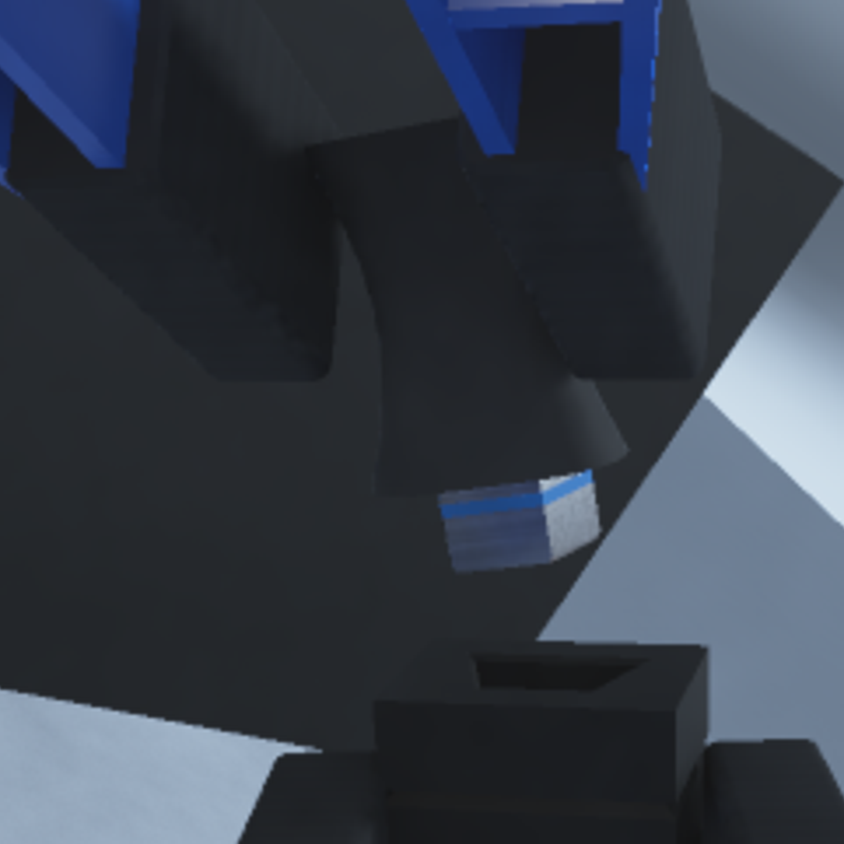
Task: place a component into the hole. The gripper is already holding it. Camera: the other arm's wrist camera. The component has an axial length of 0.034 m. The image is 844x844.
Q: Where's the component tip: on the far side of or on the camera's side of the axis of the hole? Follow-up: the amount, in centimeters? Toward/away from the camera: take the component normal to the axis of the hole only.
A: camera's side, 0.4 cm

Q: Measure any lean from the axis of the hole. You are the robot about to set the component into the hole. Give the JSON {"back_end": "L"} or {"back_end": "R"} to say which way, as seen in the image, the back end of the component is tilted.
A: {"back_end": "L"}

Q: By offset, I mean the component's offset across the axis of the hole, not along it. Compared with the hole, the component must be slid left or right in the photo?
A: Right

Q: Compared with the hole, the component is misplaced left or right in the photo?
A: Left

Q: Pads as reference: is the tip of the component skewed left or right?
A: right

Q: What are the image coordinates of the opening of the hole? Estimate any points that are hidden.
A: (546, 672)

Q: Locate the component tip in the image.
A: (514, 557)

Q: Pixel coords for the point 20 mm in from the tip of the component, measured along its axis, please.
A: (470, 311)

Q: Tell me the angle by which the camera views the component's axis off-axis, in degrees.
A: 78°

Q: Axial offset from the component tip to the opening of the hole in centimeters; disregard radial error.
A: 1.2 cm

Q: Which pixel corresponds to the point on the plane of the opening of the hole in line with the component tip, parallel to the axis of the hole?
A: (520, 688)

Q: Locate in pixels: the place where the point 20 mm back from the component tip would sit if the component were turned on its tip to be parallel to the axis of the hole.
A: (502, 308)
